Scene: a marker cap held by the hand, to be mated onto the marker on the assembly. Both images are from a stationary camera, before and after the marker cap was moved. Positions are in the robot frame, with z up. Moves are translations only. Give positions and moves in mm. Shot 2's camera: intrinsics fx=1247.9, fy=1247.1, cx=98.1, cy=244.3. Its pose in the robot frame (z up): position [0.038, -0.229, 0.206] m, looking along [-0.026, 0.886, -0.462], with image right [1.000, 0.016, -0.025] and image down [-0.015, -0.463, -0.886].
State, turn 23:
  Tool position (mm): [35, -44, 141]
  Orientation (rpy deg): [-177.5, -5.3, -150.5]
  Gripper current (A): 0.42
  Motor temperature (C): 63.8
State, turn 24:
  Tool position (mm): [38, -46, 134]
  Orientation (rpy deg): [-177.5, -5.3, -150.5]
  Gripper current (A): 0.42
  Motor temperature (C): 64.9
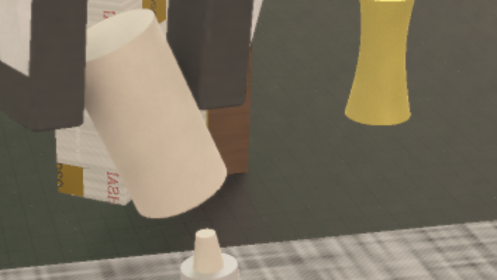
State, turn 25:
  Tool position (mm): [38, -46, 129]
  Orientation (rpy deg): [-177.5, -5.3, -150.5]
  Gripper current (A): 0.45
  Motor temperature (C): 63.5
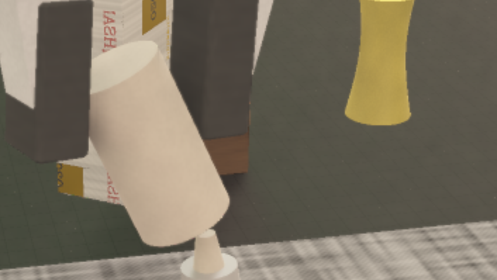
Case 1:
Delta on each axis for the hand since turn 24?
[0, 0, -5]
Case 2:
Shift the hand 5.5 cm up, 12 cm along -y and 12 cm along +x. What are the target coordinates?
[158, -166, 184]
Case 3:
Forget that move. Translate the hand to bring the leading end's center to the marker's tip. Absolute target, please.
[42, -43, 125]
